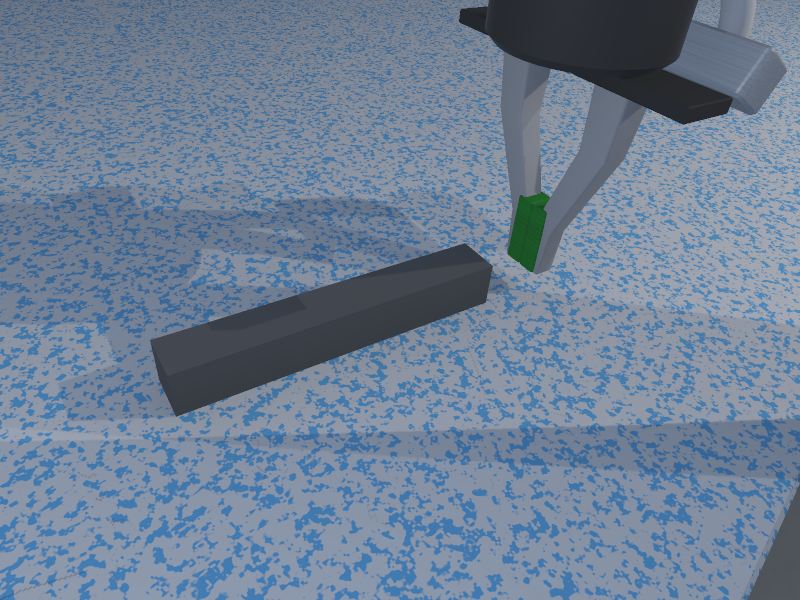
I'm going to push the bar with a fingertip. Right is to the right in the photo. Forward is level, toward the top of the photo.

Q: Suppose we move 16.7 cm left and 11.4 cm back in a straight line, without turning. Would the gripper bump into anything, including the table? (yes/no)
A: yes
